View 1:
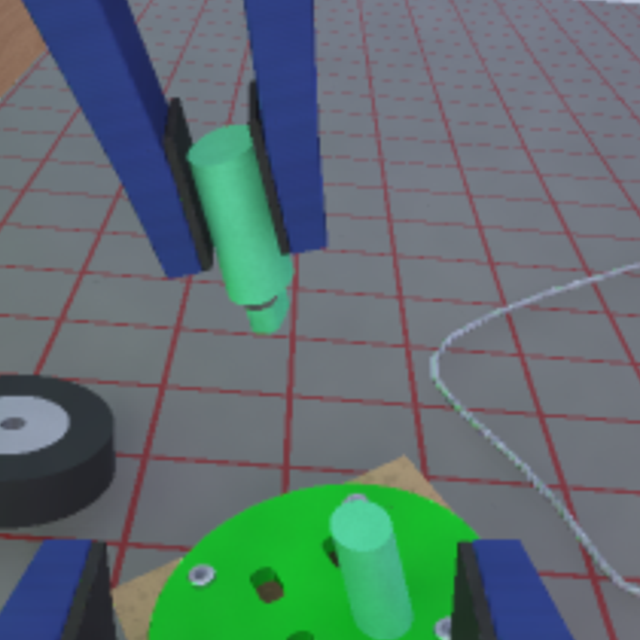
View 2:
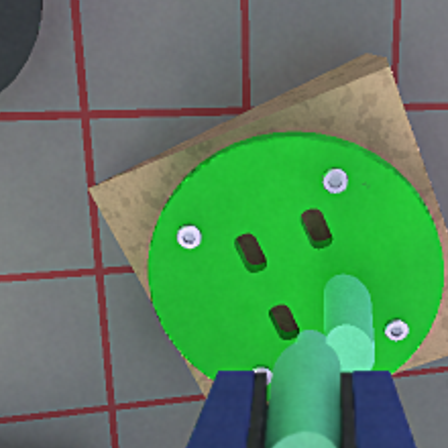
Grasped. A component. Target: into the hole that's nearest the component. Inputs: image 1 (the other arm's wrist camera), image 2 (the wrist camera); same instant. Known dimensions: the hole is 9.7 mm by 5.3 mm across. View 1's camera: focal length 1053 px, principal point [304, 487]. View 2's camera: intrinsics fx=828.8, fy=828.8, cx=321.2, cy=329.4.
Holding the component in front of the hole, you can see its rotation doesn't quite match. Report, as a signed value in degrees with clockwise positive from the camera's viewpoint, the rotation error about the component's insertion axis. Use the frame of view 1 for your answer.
+38 degrees
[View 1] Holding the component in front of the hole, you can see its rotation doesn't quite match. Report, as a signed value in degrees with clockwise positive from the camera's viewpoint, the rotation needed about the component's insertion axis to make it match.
-38 degrees
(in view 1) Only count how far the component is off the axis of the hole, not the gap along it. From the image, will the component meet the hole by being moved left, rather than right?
No
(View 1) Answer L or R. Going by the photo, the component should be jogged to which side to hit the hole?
R
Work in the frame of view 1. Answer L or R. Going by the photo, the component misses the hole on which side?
L
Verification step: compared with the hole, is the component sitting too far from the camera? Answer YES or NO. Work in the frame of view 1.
YES
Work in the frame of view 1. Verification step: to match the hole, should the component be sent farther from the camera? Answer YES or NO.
NO
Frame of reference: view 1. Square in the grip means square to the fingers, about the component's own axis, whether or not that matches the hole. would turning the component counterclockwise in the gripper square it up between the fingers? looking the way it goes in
yes
